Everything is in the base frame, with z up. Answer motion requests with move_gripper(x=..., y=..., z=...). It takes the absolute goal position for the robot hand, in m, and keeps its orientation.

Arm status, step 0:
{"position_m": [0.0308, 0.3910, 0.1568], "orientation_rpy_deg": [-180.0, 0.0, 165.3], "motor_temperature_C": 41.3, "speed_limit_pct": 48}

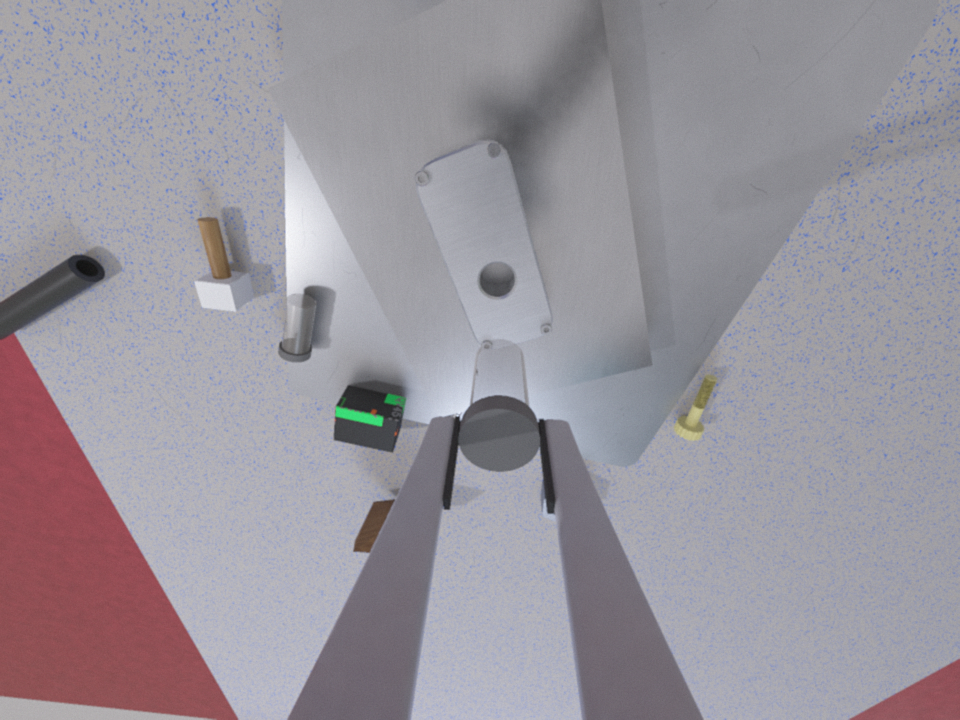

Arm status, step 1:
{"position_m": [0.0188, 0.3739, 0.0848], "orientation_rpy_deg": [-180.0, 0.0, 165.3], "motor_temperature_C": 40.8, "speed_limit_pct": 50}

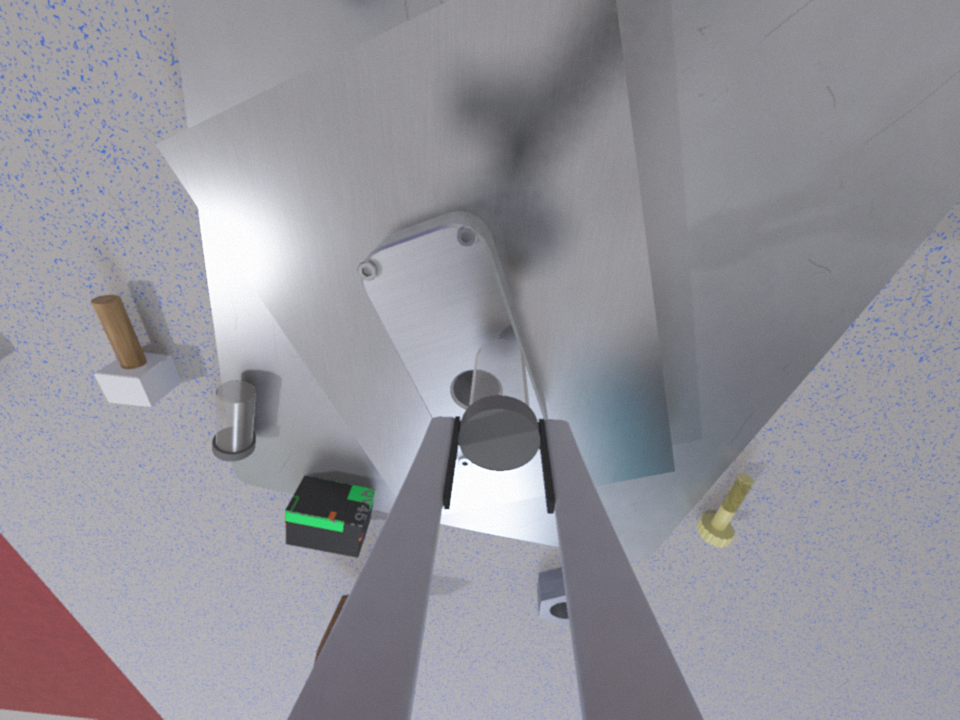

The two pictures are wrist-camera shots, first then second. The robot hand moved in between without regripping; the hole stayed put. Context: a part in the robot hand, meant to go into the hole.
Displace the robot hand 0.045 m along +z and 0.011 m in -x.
move_gripper(x=0.0078, y=0.3739, z=0.1298)
